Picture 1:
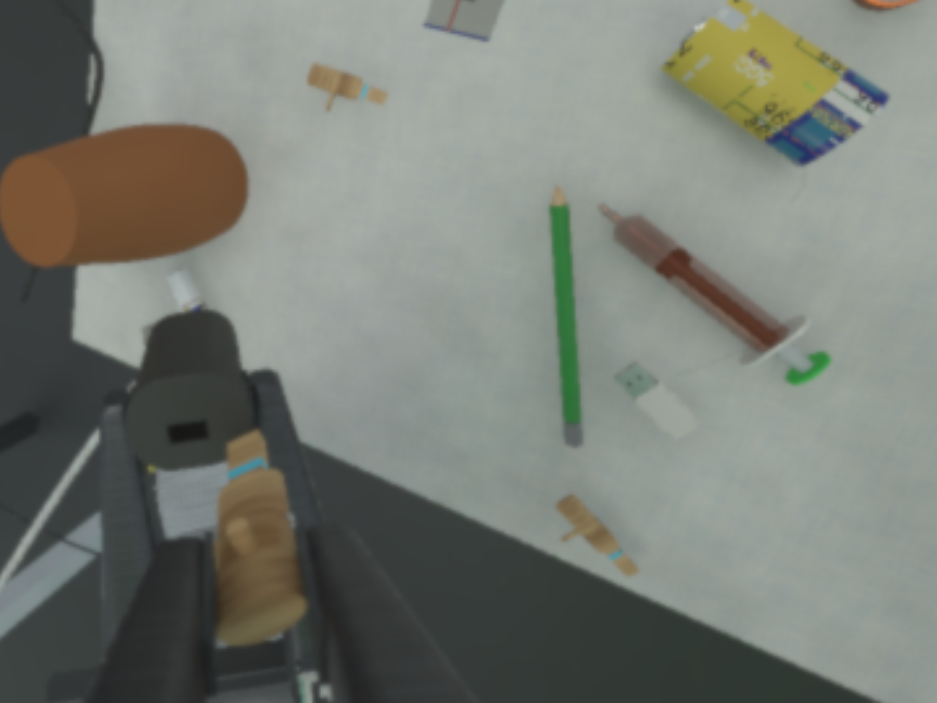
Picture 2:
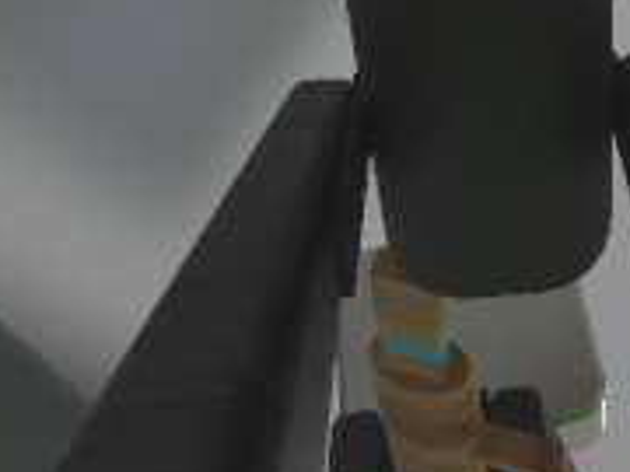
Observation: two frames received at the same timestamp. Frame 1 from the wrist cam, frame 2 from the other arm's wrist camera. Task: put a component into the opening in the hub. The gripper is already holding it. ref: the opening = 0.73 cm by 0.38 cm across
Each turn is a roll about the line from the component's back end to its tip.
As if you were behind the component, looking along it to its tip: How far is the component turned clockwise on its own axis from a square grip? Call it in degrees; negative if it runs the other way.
-21

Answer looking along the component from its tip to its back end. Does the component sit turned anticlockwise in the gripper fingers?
No

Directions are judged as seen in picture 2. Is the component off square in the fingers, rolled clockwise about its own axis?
Yes

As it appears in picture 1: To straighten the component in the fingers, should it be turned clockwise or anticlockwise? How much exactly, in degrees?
21 deg clockwise
